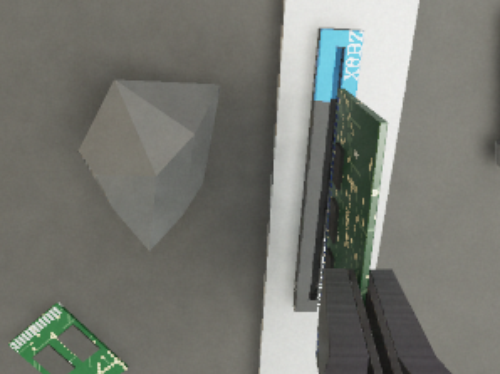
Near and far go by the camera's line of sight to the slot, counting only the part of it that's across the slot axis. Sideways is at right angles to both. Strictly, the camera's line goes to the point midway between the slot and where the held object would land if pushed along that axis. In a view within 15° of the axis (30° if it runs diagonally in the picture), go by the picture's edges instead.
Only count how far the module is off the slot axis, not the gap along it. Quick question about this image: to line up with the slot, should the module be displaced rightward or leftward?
It should be displaced rightward.

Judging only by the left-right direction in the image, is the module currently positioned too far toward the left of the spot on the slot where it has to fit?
Yes

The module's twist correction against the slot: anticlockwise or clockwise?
The twist correction is clockwise.

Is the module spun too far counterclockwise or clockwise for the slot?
Counterclockwise

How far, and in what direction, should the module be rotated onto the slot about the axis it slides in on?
2 degrees clockwise

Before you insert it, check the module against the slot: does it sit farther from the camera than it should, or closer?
Farther
